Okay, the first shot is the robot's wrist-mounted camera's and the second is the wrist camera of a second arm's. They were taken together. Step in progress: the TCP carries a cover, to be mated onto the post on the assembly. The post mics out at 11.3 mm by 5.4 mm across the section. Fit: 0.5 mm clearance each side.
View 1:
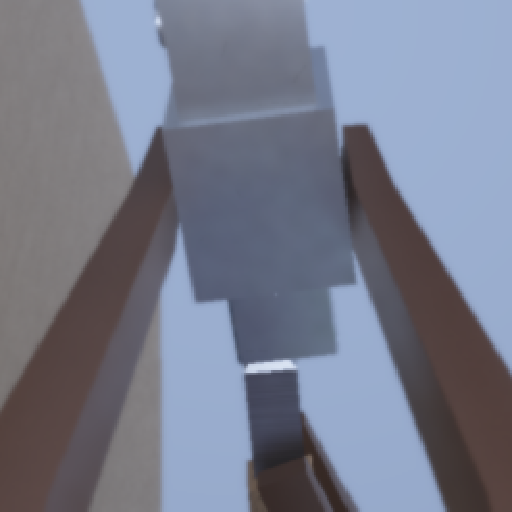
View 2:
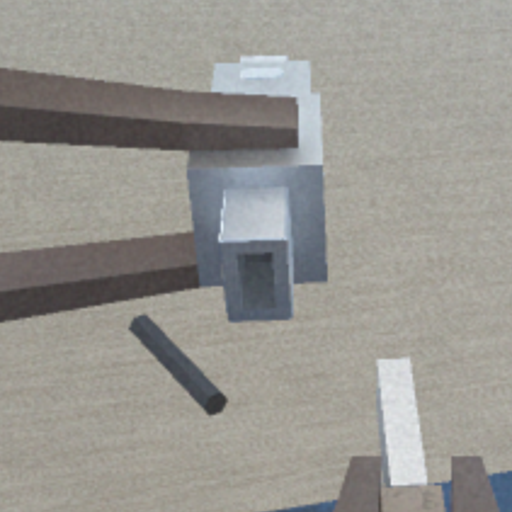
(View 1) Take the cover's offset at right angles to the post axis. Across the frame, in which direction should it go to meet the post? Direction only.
left
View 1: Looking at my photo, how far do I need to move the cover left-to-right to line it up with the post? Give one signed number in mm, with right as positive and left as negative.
-4.0 mm
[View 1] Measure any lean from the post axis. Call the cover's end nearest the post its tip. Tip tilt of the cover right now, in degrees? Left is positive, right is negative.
-3.4°
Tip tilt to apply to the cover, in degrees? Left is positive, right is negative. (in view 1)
+3.4°
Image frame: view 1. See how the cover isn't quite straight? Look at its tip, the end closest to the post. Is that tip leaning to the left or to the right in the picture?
Right
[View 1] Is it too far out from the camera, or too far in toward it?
Too far in toward the camera, 22.9 mm.
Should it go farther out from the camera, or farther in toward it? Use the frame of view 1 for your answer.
Farther out from the camera, 22.9 mm.
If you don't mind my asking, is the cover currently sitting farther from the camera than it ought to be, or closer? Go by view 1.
closer
